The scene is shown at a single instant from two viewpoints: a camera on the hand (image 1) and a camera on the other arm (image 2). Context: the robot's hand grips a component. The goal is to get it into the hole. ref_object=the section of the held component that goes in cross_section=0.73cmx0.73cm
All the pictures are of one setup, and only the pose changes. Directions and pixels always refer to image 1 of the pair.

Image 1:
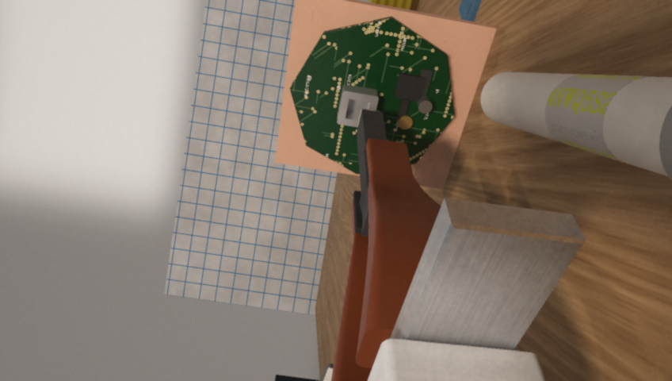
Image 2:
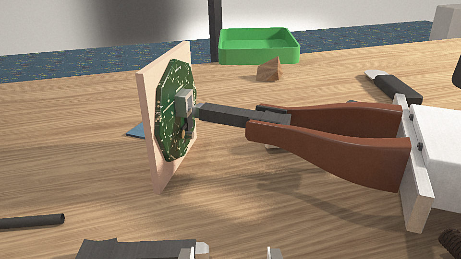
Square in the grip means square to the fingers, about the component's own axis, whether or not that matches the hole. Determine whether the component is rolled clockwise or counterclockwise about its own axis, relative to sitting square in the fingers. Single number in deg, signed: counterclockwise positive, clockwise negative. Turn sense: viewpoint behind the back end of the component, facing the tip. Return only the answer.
0
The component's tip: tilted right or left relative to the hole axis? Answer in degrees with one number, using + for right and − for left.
-1
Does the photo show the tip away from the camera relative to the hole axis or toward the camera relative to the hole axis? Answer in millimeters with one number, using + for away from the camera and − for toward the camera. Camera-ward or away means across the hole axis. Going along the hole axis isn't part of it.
1.1
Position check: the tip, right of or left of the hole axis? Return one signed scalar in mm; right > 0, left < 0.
4.1
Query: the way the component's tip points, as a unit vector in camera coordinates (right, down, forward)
[-0.01, -0.62, 0.78]

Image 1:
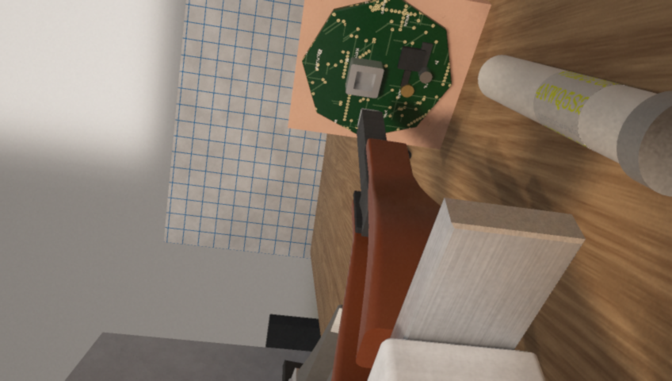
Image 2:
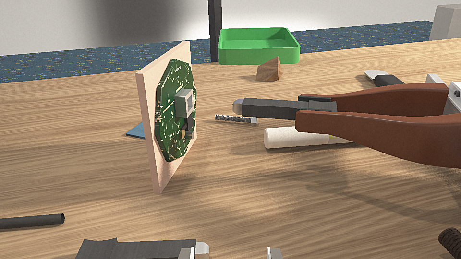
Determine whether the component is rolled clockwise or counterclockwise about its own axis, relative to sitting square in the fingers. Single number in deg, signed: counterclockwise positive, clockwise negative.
0
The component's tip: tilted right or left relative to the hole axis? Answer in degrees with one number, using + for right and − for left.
0
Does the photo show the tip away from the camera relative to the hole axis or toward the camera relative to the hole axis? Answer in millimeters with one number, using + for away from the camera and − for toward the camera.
0.0
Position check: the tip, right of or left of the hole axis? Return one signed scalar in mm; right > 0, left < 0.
0.0
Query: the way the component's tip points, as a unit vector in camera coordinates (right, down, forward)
[-0.01, -0.62, 0.78]

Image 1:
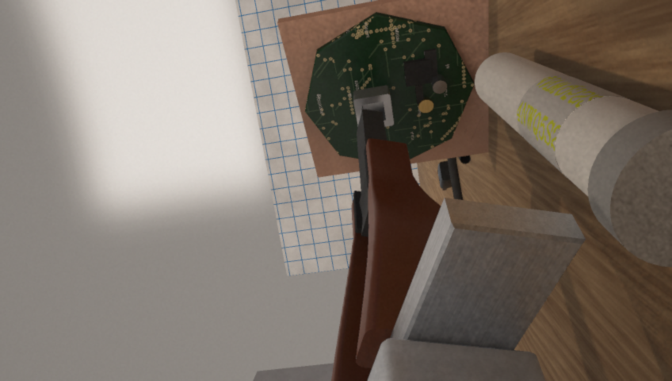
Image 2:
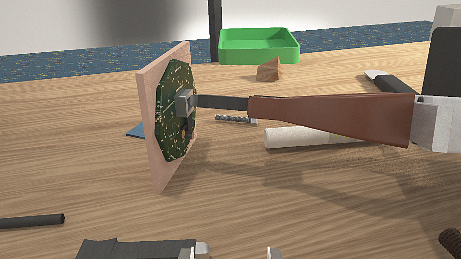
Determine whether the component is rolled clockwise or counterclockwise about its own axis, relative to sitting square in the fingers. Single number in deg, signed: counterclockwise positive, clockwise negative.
0
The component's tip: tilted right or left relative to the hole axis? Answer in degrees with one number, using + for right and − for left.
-1
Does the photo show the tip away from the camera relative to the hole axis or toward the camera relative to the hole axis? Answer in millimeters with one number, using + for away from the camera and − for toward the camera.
0.1
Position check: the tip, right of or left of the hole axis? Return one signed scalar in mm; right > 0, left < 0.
-2.2
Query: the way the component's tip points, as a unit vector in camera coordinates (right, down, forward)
[-0.01, -0.62, 0.78]

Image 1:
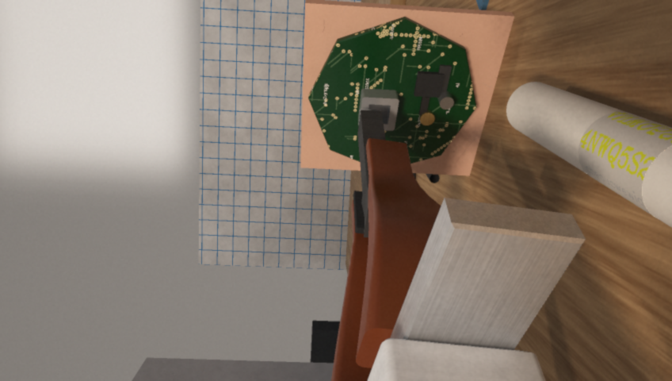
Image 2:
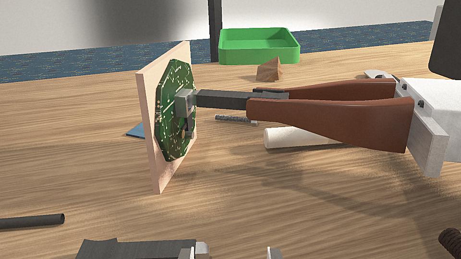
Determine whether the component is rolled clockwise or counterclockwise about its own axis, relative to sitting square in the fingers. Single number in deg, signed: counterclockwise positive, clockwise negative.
6
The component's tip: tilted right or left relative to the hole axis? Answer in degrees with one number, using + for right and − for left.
0
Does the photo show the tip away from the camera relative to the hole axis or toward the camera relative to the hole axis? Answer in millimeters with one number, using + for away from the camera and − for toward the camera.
-0.7
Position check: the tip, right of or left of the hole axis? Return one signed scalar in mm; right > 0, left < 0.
-3.9
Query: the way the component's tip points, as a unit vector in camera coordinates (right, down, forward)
[-0.01, -0.62, 0.78]

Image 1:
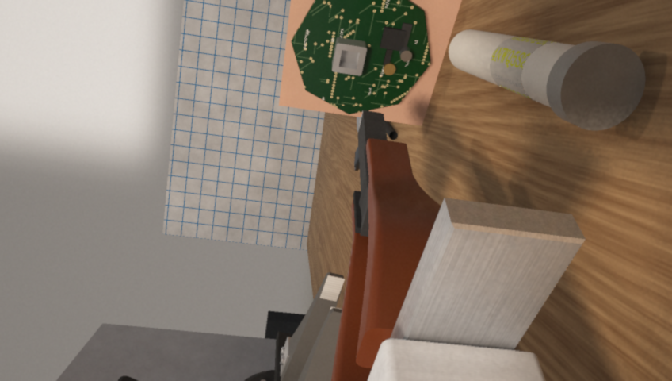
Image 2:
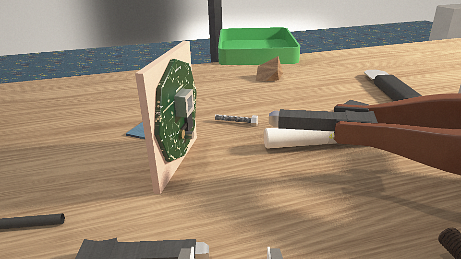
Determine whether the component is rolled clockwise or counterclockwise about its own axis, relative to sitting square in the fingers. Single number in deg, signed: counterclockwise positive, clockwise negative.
0
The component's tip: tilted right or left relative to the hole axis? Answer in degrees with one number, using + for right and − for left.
1
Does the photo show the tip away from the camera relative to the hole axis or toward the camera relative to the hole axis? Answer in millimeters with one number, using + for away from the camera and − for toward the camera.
1.6
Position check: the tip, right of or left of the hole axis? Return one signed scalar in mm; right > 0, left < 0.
6.2
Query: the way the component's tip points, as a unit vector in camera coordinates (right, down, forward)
[0.01, -0.61, 0.79]

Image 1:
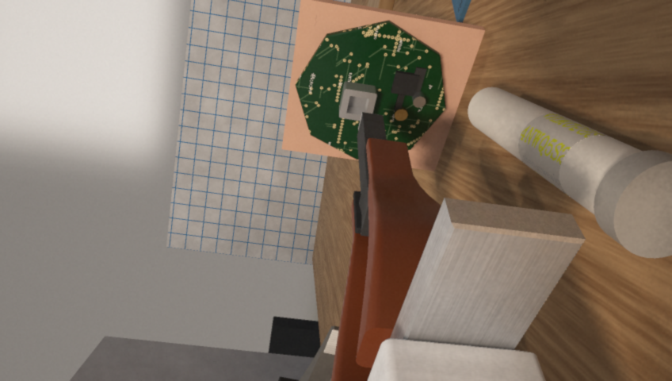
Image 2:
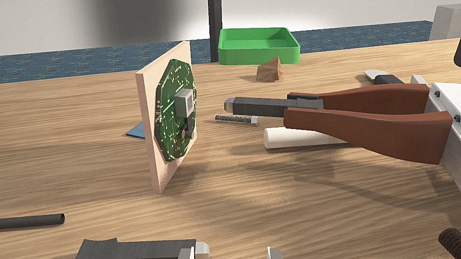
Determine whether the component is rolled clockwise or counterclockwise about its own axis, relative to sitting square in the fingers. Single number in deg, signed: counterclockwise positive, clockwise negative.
0
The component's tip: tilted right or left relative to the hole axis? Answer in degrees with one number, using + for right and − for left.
0
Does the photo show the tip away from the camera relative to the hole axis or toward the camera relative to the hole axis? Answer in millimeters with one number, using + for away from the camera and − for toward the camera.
-5.7
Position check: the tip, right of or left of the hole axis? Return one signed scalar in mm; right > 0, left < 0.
4.2
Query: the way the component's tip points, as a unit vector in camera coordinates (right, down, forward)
[0.00, -0.59, 0.81]
